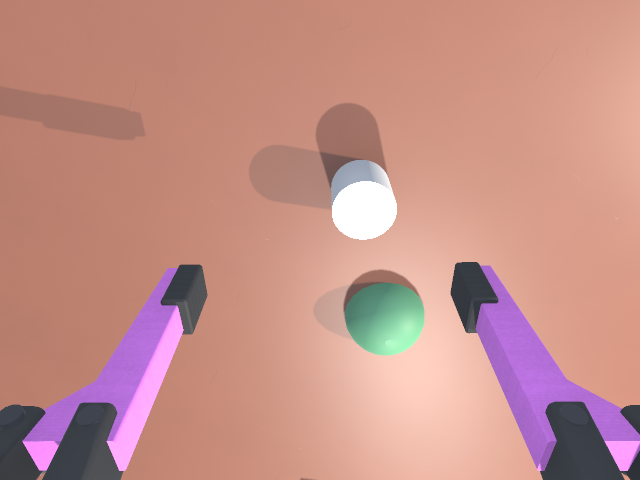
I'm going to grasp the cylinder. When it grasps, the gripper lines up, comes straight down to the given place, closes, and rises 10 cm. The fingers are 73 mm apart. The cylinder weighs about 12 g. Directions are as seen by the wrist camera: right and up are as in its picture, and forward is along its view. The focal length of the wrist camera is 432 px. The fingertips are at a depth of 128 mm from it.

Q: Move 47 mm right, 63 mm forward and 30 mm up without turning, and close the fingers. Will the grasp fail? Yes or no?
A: Yes

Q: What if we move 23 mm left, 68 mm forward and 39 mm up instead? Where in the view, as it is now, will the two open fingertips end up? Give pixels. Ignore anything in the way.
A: (194, 181) and (355, 179)

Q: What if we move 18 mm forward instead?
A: (219, 275) and (435, 273)

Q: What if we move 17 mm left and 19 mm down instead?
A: (147, 343) and (393, 341)

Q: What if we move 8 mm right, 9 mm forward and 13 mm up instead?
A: (239, 237) and (469, 235)
